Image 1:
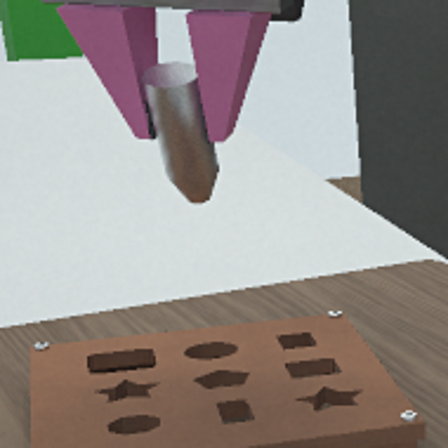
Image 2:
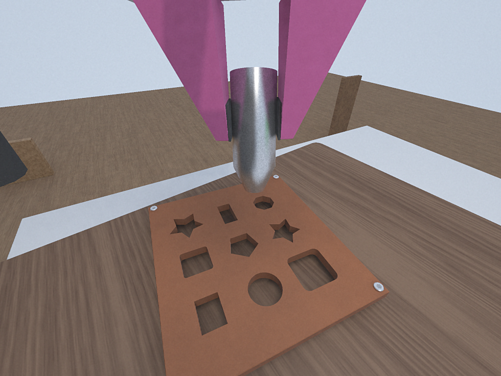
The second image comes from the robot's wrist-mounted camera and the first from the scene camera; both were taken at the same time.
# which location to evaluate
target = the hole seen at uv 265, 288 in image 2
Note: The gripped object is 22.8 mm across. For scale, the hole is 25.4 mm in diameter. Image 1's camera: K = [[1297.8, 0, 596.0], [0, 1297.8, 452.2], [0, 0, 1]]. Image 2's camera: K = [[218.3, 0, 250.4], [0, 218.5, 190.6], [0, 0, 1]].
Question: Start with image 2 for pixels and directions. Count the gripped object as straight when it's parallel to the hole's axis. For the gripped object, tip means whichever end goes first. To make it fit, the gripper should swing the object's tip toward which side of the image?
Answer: Left

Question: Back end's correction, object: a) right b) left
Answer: a

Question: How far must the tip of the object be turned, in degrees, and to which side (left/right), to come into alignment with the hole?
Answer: 2 degrees, left

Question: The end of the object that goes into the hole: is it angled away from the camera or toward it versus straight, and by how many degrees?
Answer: Toward the camera, 20°

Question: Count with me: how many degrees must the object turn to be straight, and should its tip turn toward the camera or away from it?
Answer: 20 degrees, away from the camera.

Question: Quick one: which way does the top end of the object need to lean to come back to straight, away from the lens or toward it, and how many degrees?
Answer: Toward the lens, 20°

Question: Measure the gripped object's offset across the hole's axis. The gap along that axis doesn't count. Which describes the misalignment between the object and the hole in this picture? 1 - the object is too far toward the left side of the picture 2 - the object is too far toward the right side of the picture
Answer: 1

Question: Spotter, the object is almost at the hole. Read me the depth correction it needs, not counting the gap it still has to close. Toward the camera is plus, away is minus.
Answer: +15.6 mm
